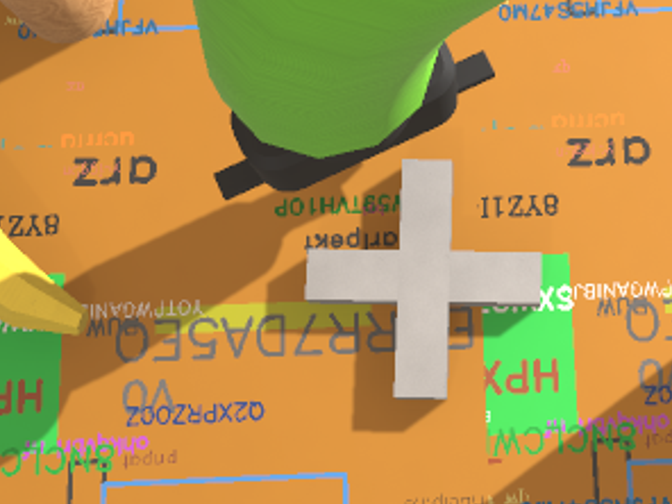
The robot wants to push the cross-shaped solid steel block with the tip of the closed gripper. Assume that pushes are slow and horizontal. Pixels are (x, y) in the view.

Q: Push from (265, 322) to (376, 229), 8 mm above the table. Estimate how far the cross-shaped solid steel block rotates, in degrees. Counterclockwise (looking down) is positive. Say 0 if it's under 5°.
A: -30
